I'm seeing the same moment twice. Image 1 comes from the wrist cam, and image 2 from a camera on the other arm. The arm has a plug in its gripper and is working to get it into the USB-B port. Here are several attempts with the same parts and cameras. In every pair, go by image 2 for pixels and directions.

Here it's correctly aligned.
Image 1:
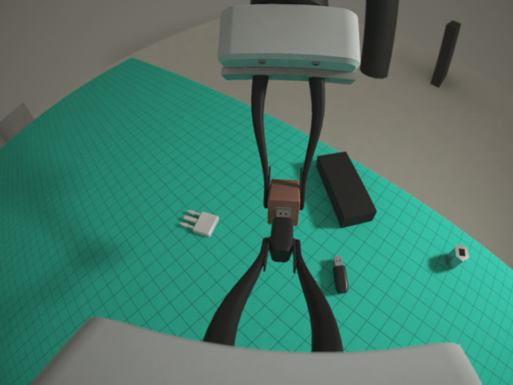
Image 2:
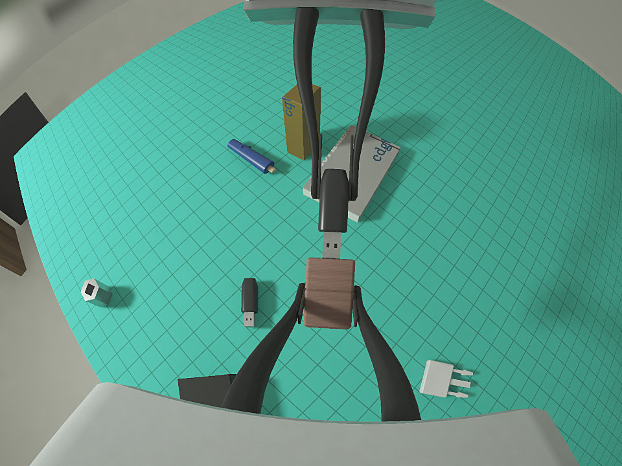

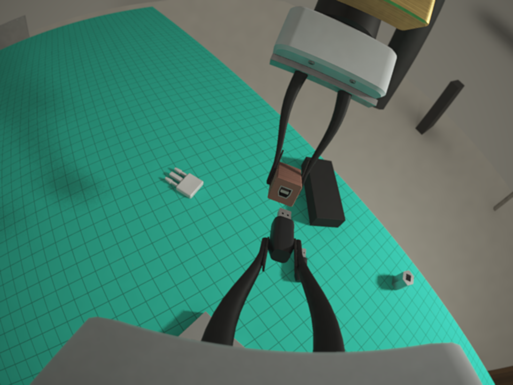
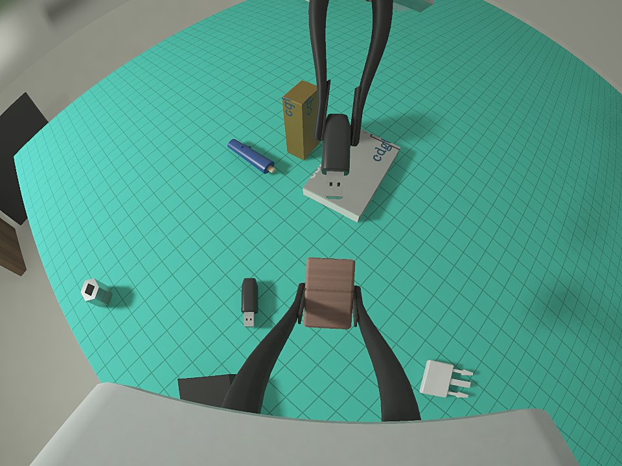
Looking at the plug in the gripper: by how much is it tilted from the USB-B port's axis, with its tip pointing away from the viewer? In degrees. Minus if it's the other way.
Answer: 0.0

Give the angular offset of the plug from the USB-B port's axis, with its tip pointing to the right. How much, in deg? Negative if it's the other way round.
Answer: -0.2

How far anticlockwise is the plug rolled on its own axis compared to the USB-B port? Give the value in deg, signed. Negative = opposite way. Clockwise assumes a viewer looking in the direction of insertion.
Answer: 0.0

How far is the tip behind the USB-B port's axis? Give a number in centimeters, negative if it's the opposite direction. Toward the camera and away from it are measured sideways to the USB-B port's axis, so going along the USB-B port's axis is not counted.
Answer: -0.01

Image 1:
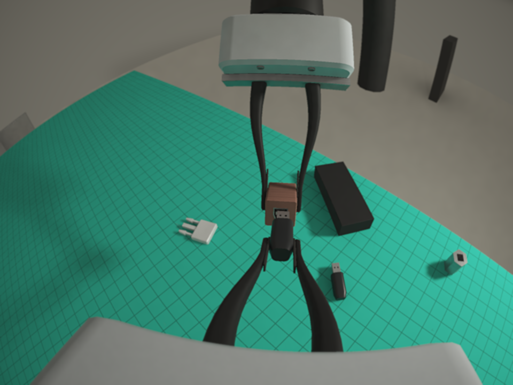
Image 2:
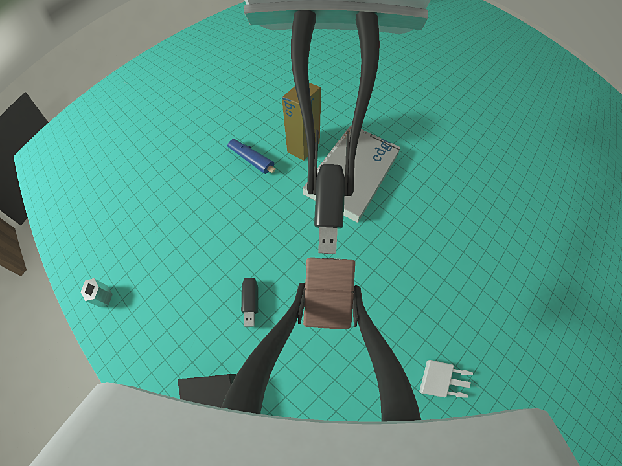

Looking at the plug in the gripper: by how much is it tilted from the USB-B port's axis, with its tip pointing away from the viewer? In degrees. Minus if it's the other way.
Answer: 0.0

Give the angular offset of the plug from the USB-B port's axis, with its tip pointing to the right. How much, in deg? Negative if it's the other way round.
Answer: 0.0

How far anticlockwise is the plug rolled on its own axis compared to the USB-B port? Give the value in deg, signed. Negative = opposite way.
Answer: 0.0

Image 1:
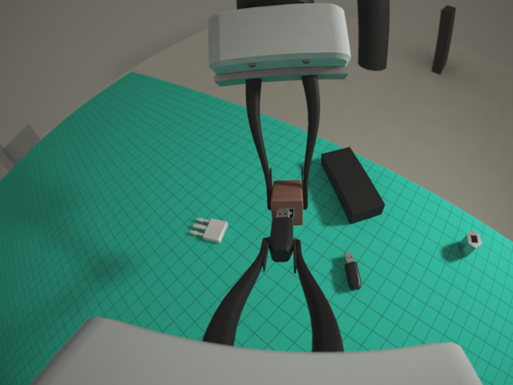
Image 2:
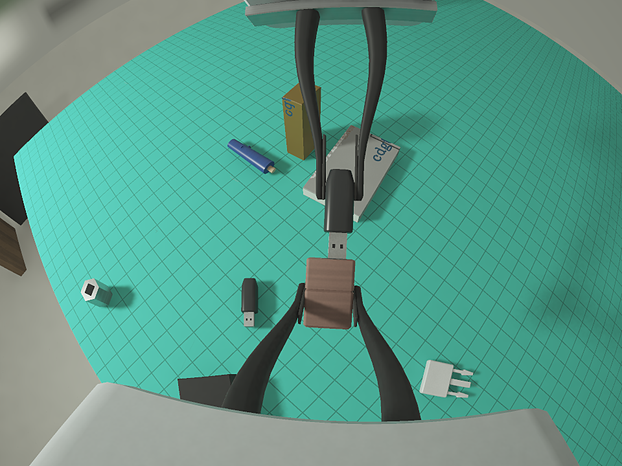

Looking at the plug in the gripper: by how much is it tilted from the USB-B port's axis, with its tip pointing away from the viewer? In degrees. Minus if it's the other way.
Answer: +0.2

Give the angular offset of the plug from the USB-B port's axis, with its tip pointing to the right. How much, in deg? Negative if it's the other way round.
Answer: 0.0

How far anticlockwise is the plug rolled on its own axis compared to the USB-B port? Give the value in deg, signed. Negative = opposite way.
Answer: +1.8

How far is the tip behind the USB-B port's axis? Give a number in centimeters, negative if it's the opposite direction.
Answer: -0.03
